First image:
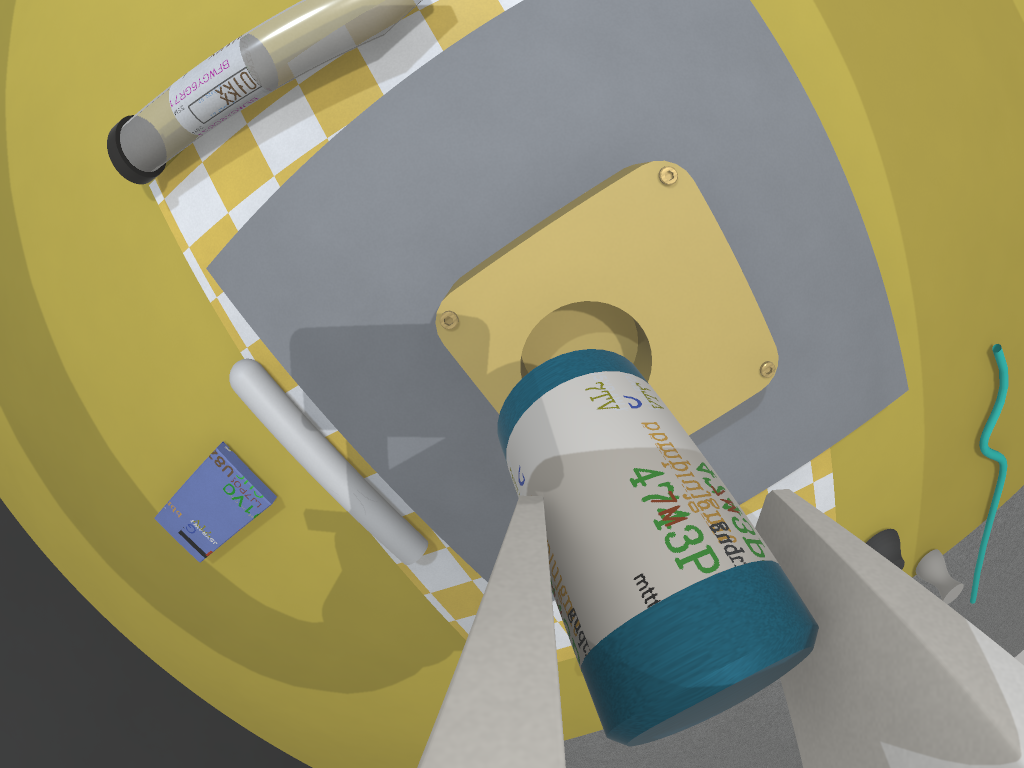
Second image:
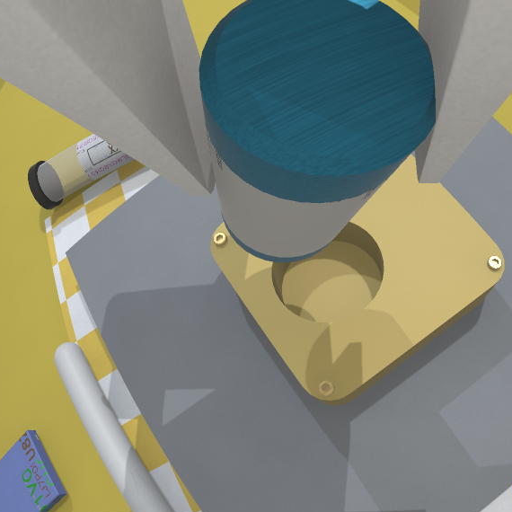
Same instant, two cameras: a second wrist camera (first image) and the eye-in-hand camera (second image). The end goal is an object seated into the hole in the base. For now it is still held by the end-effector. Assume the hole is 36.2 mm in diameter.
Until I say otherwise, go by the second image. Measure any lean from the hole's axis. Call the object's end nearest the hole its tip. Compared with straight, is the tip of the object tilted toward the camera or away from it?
The tip is tilted 17° away from the camera.
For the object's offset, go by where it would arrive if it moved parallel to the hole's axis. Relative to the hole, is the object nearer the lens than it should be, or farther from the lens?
Farther
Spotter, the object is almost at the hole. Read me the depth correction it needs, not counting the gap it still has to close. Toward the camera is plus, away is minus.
+6.0 mm
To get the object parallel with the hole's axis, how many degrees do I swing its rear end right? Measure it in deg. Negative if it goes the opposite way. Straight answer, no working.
-11
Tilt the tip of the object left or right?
Right
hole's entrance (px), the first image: (587, 366)
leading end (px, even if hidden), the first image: (570, 410)
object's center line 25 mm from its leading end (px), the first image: (621, 503)
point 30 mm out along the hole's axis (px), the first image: (604, 417)
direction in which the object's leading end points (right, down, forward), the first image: [-0.26, -0.60, 0.76]
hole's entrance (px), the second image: (327, 267)
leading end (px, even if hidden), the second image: (283, 204)
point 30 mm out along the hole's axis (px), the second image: (316, 223)
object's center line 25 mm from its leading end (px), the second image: (294, 166)
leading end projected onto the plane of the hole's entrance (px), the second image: (302, 257)
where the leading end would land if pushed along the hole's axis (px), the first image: (558, 352)
